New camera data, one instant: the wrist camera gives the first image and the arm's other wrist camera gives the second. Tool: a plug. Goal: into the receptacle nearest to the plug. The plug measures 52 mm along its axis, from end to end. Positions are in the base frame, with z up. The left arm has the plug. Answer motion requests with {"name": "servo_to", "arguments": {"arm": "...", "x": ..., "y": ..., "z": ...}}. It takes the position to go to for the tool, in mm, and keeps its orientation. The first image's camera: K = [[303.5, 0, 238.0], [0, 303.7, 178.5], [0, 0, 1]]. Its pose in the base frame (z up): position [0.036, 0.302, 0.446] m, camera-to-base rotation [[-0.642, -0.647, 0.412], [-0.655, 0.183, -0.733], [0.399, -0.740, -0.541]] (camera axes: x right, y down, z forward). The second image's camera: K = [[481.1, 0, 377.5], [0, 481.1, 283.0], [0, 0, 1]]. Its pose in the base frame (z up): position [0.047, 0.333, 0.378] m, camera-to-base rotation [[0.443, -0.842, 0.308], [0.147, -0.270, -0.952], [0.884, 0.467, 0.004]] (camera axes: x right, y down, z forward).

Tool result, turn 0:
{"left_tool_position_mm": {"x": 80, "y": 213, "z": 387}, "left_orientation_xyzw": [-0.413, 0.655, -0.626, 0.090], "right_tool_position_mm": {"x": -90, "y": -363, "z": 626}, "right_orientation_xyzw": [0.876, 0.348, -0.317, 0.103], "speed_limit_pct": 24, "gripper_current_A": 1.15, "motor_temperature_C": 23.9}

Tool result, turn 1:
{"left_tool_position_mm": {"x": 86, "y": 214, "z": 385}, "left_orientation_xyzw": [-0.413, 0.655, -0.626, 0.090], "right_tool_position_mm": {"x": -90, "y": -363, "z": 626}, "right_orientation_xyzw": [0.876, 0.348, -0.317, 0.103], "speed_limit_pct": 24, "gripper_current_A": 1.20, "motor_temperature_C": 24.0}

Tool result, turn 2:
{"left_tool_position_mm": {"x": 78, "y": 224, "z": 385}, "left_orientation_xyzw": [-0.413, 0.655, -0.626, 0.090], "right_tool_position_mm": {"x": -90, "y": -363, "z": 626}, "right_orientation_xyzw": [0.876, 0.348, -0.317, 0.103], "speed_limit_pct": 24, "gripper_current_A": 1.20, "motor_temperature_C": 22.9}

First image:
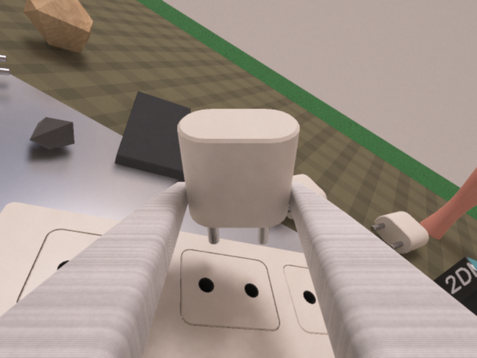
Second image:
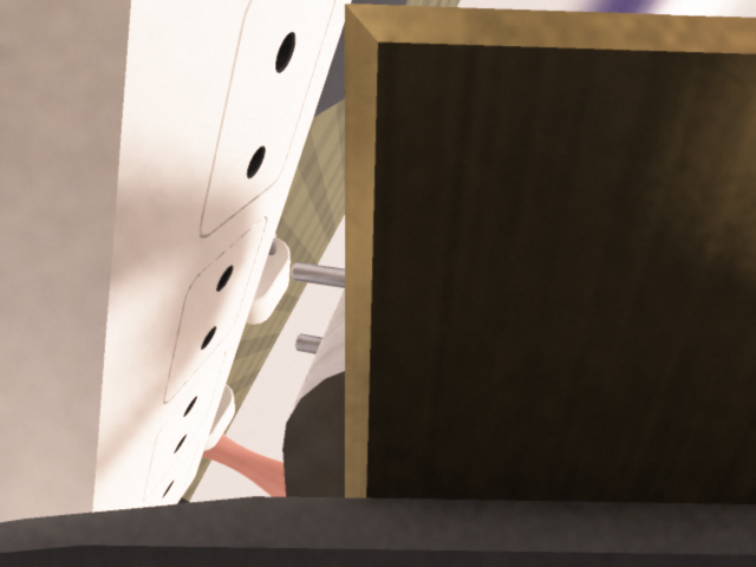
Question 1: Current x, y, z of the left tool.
{"x": 78, "y": 224, "z": 385}

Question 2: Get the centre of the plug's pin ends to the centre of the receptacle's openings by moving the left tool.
{"name": "servo_to", "arguments": {"arm": "left", "x": 68, "y": 230, "z": 371}}

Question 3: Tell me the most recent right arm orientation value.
[0.876, 0.348, -0.317, 0.103]

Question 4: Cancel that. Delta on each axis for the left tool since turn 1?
{"x": -8, "y": 10, "z": 0}
